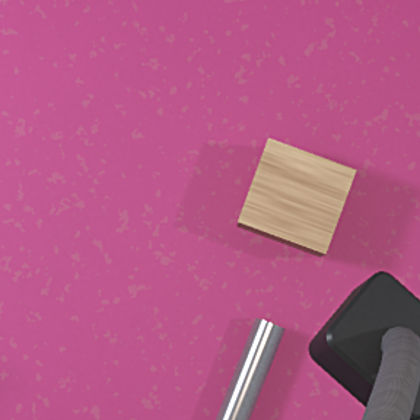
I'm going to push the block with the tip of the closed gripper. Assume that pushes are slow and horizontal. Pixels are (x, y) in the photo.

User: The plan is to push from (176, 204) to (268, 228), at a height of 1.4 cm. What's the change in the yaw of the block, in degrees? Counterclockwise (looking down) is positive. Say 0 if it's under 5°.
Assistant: 23
